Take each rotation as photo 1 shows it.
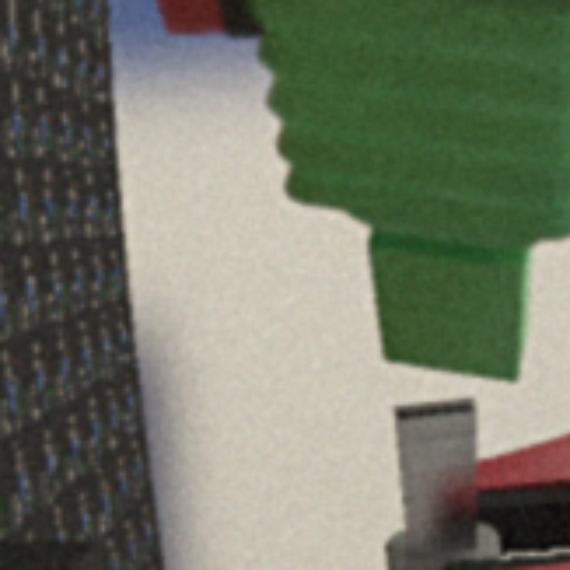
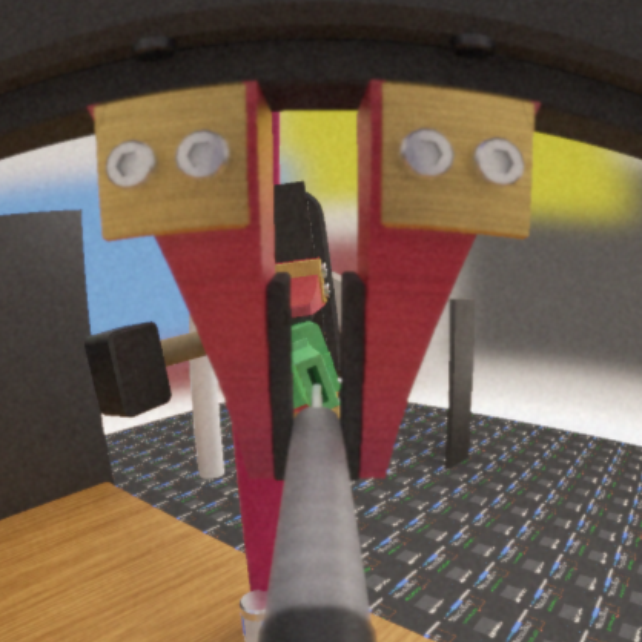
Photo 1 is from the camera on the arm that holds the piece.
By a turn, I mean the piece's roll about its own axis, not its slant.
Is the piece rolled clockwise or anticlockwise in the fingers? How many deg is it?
13° clockwise
